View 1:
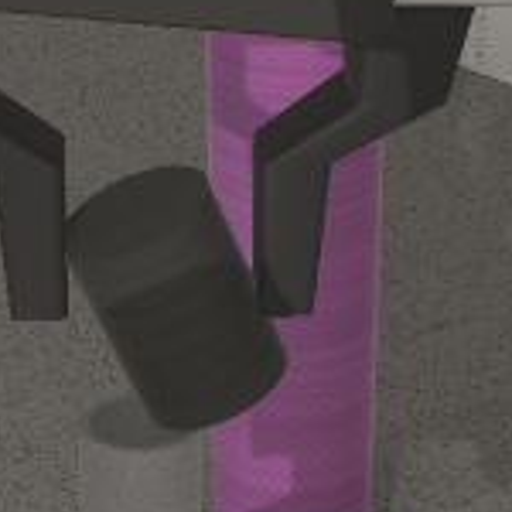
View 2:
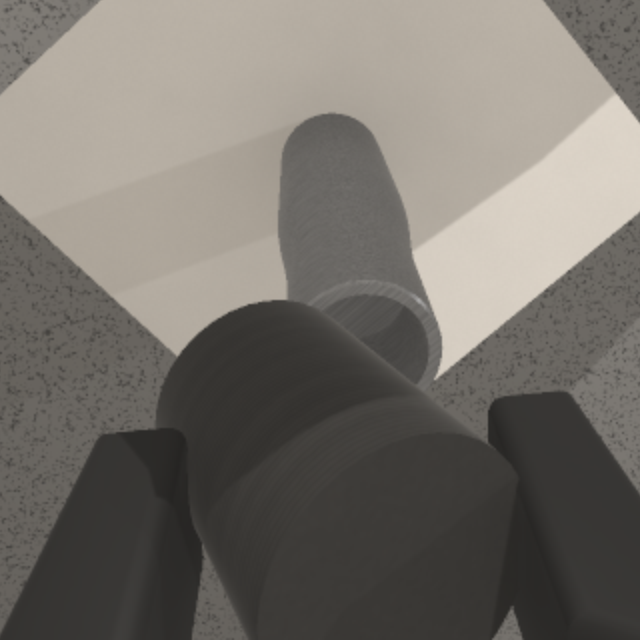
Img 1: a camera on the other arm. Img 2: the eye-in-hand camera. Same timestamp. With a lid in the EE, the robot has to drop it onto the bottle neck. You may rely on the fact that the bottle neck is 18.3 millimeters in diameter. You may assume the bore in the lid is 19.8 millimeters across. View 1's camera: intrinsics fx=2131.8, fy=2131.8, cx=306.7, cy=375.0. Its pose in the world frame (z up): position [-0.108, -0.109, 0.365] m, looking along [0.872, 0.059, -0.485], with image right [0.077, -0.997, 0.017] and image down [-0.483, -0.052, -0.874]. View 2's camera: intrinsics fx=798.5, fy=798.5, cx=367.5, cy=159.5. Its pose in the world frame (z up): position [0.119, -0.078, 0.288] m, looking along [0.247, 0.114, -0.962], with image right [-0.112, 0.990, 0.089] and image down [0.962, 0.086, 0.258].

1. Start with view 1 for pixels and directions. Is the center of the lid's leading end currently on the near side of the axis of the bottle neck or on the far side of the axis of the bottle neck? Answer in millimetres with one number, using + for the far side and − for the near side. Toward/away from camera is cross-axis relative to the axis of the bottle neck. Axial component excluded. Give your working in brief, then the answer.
View 1: leading end at (216,381), bottle neck at (138,421)
View 2: leading end at (263,402), bottle neck at (364,354)
Let g be the gap along the axis, d the offset away from view 1's camera, and s the offset to the right in view 1
s ≈ 11.6 mm
In view 1 it looks 5.6 mm out along the axis: 0.86 g + 0.5 d - 0.01 s = 5.6
In view 2 it looks 3.1 mm out along the axis: 0.49 g + 0.87 d - 0.11 s = 3.1
Solving: g = 5.5 mm, d = 1.9 mm
Answer: 1.9

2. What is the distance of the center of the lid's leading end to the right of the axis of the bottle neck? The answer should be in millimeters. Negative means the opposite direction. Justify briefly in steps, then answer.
Leading end at (216,381), bottle neck at (138,421)
Gap along the axis ≈ 5.5 mm
Pushed straight on, it lands at (216,413)
Its miss has a component of 77.8 px right
Scale that way ≈ 6.71 px/mm
Offset = 77.8 / 6.71 = 11.6 mm
Answer: 11.6

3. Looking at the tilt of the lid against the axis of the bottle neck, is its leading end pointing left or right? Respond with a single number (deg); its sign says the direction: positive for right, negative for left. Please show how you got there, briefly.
Leading end at (216,381)
30 mm back along its center line: (135,217)
If it were straight, that would be at (215,197)
The difference has a component of 80.4 px left
At about 7.08 px/mm, that's 80.4 / 7.08 = 11.4 mm
Its tail end leans asin(11.4 / 30) = 22° that way, so its leading end points right
Answer: 22

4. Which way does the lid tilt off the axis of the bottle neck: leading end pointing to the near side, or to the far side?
far side
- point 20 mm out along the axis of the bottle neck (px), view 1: (135,301)
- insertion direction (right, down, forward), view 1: [-0.02, 0.87, 0.49]
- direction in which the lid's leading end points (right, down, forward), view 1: [0.36, 0.77, 0.52]
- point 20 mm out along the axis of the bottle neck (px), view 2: (383,461)
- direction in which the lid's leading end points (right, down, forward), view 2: [-0.46, -0.16, 0.87]
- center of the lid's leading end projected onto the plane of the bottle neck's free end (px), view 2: (264,376)

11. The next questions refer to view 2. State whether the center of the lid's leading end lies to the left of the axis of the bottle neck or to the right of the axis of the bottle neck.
left

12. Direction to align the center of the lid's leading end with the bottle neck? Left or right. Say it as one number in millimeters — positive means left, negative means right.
-11.6
